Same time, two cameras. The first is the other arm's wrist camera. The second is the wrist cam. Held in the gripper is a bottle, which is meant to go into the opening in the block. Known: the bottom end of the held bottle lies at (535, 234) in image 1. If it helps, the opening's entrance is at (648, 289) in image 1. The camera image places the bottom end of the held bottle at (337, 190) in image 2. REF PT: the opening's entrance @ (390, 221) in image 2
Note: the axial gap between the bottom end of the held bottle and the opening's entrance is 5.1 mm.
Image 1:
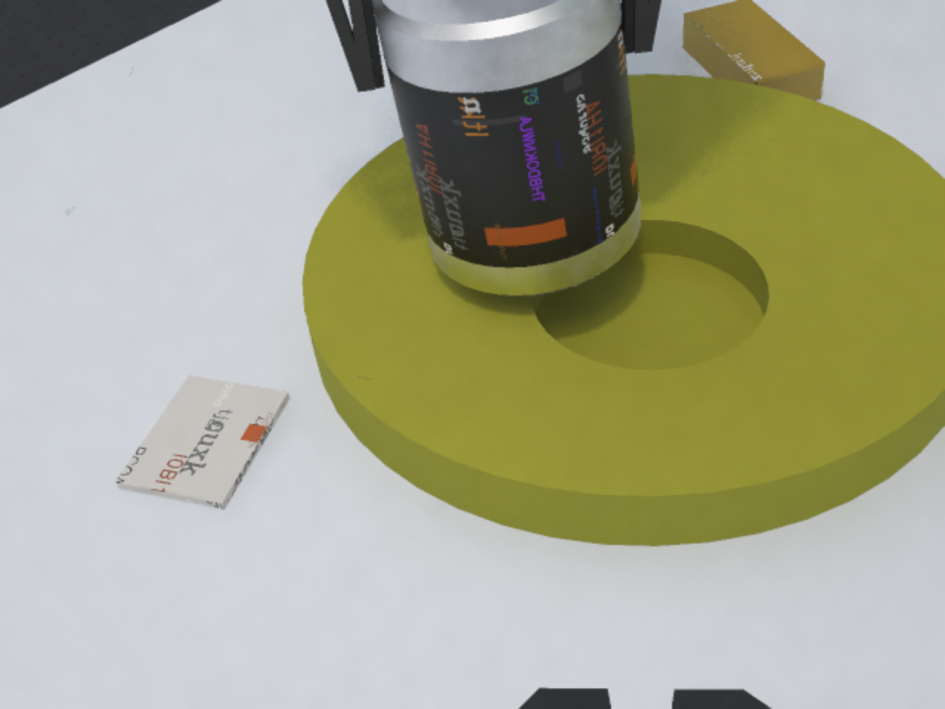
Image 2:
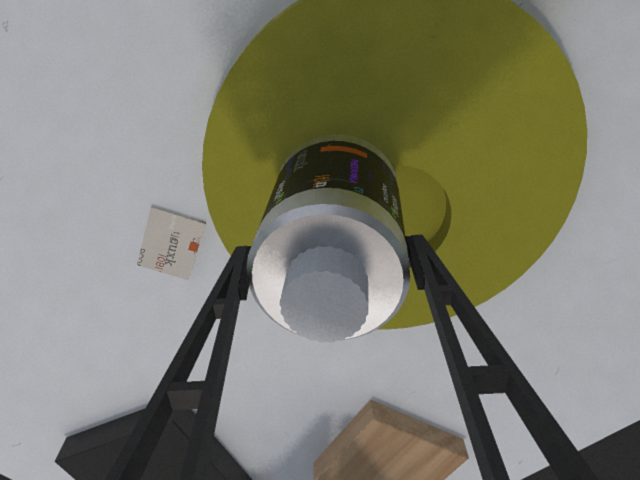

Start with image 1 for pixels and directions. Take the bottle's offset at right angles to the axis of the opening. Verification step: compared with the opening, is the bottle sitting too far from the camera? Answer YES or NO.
YES
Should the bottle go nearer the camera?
Yes
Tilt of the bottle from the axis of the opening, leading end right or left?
right
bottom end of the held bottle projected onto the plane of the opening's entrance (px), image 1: (537, 253)
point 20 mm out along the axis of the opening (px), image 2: (396, 247)
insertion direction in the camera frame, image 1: [0.08, 0.74, 0.67]
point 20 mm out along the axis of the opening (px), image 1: (649, 211)
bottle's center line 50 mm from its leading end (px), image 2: (329, 260)
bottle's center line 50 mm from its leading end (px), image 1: (500, 24)
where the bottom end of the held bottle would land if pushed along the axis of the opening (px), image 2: (336, 185)
